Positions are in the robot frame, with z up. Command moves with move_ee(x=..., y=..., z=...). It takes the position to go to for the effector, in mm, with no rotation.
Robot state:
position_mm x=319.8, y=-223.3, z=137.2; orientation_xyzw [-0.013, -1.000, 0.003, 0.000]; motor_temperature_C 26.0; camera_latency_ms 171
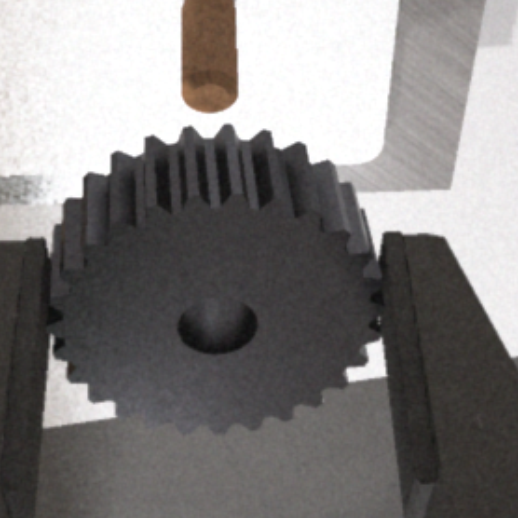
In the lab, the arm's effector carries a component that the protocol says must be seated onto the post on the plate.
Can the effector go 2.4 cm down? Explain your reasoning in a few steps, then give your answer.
Now at x=319.8, y=-223.3, z=137.2
Move by x=0.0, y=0.0, z=-24.0
x: 319.8 + 0.0 = 319.8
y: -223.3 + 0.0 = -223.3
z: 137.2 - 24.0 = 113.2
=> move_ee(x=319.8, y=-223.3, z=113.2)
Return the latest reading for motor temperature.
26.0 C
